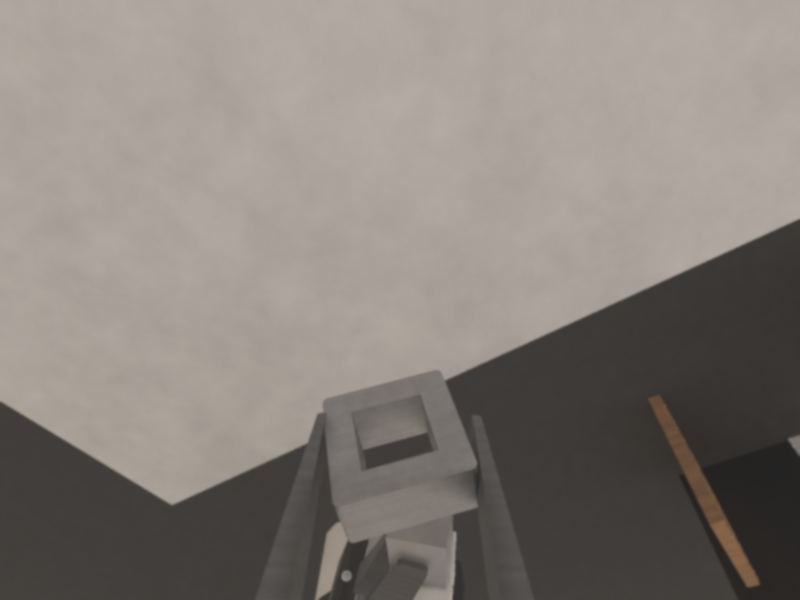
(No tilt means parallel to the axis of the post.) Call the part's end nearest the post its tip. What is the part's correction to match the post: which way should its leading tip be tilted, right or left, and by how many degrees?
Left, 6 degrees
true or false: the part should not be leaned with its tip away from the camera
false
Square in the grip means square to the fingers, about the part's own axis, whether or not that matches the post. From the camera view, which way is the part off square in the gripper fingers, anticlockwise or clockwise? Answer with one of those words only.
anticlockwise
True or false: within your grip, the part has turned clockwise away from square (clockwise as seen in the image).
False
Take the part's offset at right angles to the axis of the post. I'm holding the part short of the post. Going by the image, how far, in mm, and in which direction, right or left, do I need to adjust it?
4.6 mm, right
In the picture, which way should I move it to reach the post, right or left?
right
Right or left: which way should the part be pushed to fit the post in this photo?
It should be pushed to the right.
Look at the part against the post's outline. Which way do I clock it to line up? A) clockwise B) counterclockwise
A
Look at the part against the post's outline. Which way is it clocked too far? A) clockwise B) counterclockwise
B
